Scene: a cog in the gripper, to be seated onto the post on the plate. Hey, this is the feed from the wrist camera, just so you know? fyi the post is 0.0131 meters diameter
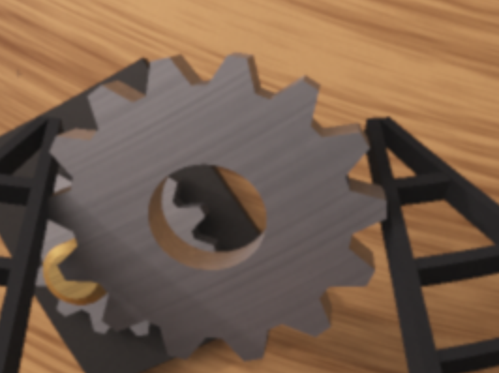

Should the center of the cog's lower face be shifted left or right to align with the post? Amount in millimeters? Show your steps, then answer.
Leading end at [216, 203], post at [72, 276]
Gap along the axis ≈ 32.3 mm
Pushed straight on, it lands at [243, 178]
Its miss has a component of 171.1 px right
Scale that way ≈ 5.59 px/mm
Offset = 171.1 / 5.59 = 30.6 mm
Answer: Left, 30.6 mm
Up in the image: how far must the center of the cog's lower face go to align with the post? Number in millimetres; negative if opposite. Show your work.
Leading end at [216, 203], post at [72, 276]
Gap along the axis ≈ 32.3 mm
Pushed straight on, it lands at [243, 178]
Its miss has a component of 108.2 px up in the image
Scale that way ≈ 5.11 px/mm
Offset = 108.2 / 5.11 = 21.2 mm
Answer: -21.2
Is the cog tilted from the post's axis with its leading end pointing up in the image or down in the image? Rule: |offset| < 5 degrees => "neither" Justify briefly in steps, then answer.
Leading end at [216, 203]
10 mm back along its center line: [201, 224]
If it were straight, that would be at [204, 214]
The difference has a component of 10.2 px down in the image
At about 7.72 px/mm, that's 10.2 / 7.72 = 1.3 mm
Its tail end leans asin(1.3 / 10) = 7° that way, so its leading end points up in the image
Answer: Up
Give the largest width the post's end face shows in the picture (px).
50 px
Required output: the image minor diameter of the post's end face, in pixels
43 px
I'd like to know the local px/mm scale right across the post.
5.3
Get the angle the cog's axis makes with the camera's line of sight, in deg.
19 degrees
